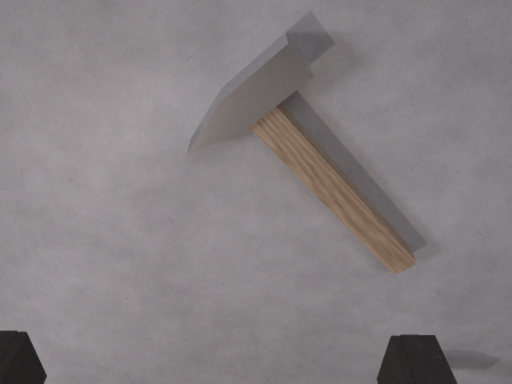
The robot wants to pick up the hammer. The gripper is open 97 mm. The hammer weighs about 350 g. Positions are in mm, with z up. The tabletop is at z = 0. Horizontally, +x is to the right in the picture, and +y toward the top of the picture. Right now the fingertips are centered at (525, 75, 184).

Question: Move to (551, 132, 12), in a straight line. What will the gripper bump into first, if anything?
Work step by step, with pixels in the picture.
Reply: Path of the gripper's tip: (211, 355) to (280, 7)
Height above the table: 184 mm to 12 mm
Nothing is in the way.
Answer: Nothing

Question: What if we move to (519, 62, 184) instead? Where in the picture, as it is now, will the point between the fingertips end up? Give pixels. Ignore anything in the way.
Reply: (195, 381)

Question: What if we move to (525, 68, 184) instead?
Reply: (213, 369)

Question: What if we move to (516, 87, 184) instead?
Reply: (176, 328)

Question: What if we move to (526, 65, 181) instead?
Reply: (219, 365)

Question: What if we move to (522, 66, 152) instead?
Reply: (212, 290)

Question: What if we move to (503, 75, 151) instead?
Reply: (157, 271)
